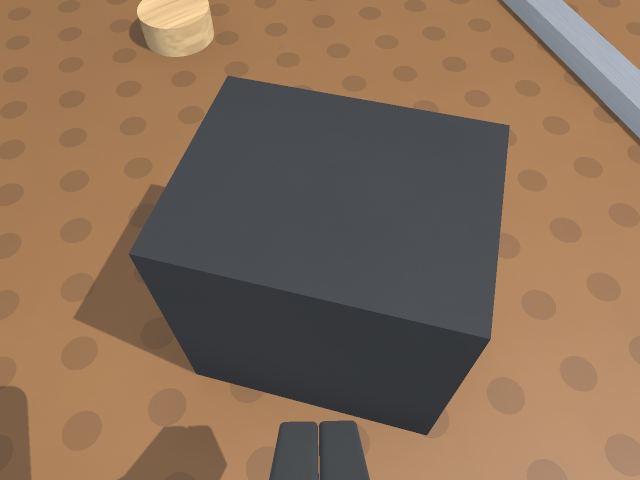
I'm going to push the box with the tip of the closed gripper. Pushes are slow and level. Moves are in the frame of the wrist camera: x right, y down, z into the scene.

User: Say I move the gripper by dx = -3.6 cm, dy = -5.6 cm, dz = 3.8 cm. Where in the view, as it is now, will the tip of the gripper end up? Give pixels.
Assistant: [207, 227]

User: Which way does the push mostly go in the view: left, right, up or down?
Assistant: up

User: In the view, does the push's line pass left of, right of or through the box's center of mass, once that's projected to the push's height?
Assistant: Left of it

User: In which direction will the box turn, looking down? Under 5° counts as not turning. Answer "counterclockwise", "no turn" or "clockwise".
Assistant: clockwise
